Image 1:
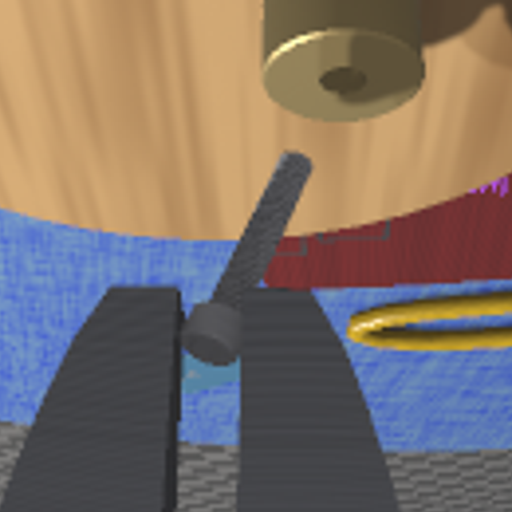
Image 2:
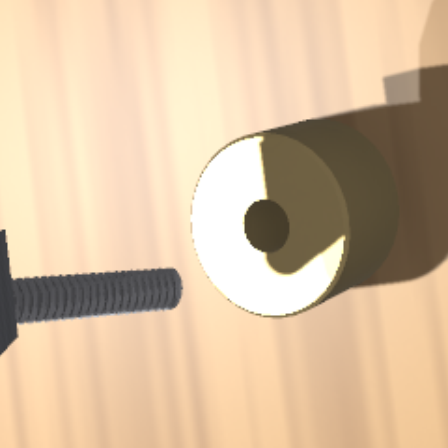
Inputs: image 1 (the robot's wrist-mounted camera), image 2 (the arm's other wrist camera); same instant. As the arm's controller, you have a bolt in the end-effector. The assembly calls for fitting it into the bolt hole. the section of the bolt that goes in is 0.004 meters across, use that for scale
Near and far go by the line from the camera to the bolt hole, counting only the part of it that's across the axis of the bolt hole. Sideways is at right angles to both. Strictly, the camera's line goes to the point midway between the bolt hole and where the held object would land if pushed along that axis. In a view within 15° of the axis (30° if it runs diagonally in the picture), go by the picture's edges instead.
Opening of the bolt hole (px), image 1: [343, 80]
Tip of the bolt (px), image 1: [296, 162]
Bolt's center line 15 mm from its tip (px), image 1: [250, 260]
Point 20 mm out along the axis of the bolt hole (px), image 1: [348, 233]
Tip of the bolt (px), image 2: [171, 288]
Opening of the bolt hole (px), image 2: [266, 226]
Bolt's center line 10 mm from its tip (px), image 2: [73, 296]
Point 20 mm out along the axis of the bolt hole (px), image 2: [134, 275]
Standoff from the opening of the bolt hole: 0.0088 m
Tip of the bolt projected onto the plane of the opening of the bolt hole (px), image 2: [226, 266]
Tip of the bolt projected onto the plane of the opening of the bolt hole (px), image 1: [296, 98]
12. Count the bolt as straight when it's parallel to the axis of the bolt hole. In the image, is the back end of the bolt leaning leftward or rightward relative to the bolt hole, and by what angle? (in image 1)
Leftward, 18°
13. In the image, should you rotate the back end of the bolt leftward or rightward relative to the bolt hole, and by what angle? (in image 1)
Rightward, 18°
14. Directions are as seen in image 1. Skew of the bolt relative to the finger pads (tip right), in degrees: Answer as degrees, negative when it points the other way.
19
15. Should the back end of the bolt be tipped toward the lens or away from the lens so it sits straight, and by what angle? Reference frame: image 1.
Away from the lens, 12°
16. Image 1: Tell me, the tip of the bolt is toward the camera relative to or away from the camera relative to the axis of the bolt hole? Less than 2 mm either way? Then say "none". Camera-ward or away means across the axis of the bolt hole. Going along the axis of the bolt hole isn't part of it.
Away
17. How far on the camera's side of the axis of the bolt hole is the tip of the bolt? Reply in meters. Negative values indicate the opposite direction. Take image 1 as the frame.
-0.0035
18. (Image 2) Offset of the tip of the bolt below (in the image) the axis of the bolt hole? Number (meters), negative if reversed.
0.0023
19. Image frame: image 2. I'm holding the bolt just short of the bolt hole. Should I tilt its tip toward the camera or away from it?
Away from the camera.
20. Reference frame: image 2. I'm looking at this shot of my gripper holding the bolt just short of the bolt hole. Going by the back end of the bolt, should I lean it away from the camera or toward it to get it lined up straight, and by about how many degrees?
Toward the camera, 16°
